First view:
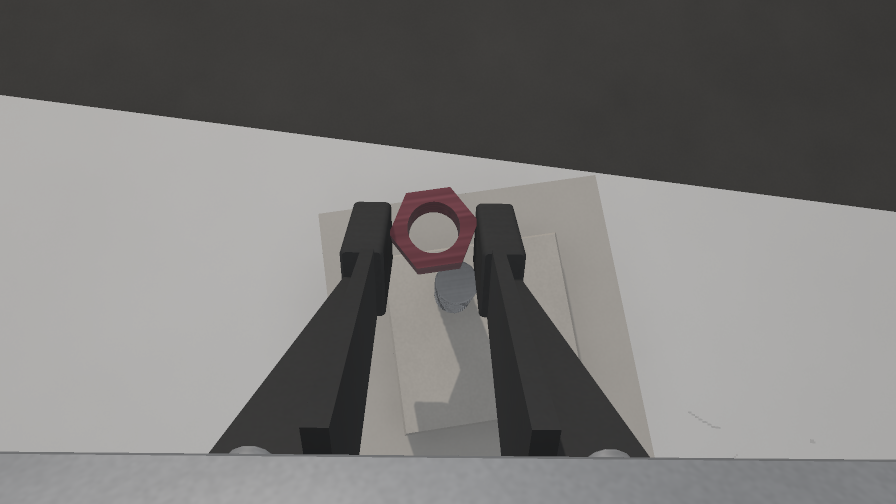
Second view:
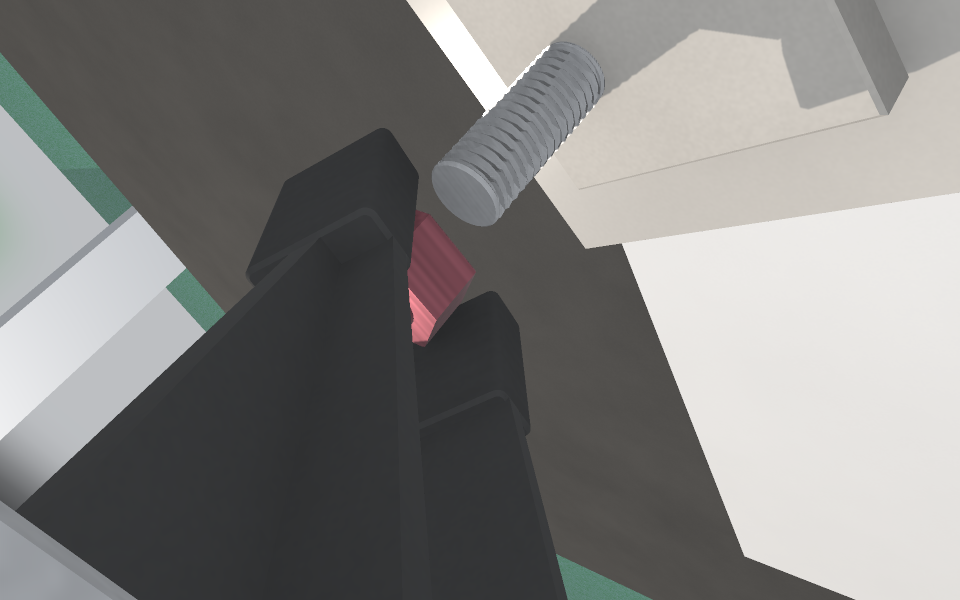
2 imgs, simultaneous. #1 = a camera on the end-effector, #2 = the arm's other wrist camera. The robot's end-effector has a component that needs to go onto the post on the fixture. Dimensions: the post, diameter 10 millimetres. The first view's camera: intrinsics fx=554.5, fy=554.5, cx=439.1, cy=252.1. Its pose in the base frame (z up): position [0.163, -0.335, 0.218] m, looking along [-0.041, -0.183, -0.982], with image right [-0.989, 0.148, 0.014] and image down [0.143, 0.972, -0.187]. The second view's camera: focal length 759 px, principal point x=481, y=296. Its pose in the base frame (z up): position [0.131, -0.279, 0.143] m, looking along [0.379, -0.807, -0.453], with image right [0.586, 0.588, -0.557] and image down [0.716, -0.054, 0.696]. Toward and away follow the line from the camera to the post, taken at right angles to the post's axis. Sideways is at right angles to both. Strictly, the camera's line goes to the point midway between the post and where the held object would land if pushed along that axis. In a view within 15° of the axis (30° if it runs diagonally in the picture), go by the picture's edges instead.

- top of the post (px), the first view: x=456, y=282
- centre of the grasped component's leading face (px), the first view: x=433, y=236
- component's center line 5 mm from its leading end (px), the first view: x=433, y=231
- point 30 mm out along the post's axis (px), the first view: x=464, y=258
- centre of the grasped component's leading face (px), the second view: x=419, y=249
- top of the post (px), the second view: x=463, y=196
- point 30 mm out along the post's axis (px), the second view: x=291, y=389
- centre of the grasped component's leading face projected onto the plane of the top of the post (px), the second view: x=435, y=231
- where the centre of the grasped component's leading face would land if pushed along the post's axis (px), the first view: x=433, y=239

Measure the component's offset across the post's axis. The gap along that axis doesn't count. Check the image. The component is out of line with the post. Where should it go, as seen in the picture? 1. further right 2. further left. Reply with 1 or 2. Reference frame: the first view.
1

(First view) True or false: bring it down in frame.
True

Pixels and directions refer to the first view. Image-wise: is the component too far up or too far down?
Too far up
